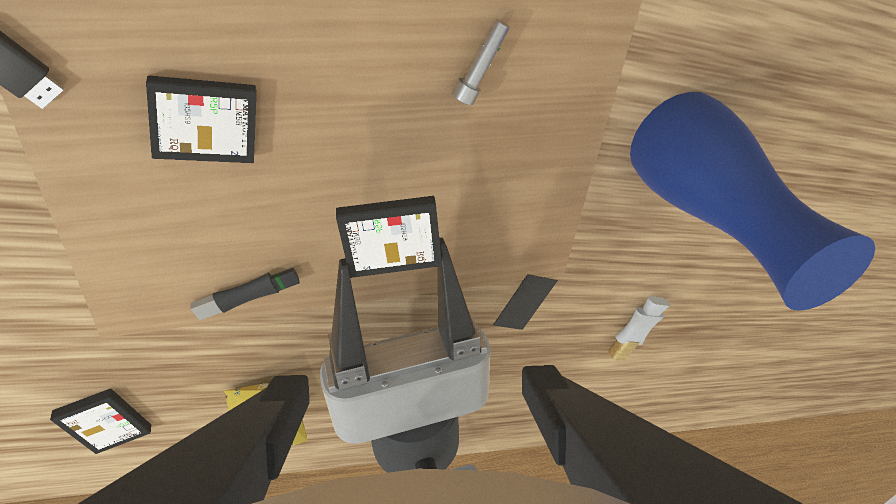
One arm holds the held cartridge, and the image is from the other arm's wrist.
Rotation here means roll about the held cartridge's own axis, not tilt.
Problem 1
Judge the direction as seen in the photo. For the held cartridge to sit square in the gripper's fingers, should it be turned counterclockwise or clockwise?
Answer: counterclockwise

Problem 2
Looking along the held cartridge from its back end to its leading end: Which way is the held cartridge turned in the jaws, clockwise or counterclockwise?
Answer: counterclockwise

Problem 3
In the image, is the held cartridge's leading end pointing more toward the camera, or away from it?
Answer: toward
